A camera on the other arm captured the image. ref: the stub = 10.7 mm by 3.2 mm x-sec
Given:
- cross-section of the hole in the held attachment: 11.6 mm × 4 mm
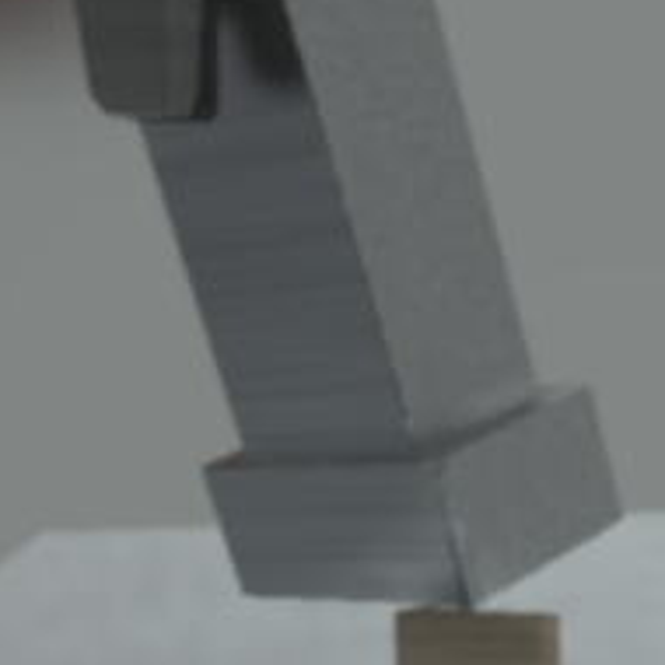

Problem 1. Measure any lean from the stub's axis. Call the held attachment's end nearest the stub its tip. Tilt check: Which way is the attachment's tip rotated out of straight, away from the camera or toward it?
The tip is rotated 7° away from the camera.
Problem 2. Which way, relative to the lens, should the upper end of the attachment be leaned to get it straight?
Away from the lens
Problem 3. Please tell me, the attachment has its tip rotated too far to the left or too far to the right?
Too far to the right.
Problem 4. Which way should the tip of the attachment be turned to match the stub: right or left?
Left
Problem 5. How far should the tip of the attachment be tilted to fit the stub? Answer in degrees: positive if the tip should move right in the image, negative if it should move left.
-14°
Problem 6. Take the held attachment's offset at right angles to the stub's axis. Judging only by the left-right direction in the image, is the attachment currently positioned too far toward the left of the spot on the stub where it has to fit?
Yes
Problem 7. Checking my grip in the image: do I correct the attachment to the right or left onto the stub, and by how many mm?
Right, 2.6 mm
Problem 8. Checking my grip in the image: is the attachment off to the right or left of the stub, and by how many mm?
Left, 2.6 mm
